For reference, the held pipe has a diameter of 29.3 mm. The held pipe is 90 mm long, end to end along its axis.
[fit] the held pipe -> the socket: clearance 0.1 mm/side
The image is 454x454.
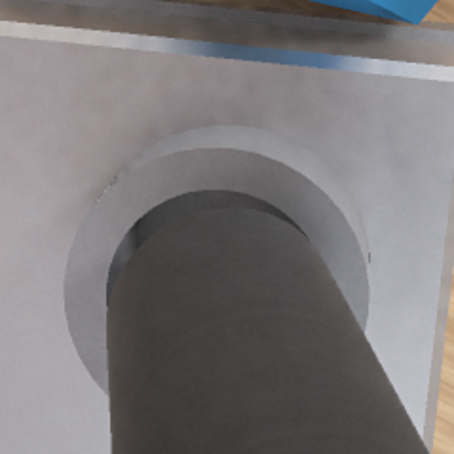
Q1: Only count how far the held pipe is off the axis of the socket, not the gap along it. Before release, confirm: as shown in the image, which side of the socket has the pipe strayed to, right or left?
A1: Right

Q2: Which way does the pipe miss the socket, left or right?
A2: right

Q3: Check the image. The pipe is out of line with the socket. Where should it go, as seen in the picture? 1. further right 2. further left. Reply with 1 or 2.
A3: 2

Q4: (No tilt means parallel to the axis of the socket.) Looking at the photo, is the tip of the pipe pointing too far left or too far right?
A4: It's pointing too far left.

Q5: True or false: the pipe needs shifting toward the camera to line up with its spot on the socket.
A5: False

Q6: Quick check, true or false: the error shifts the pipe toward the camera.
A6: True

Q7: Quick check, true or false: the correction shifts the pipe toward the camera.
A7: False
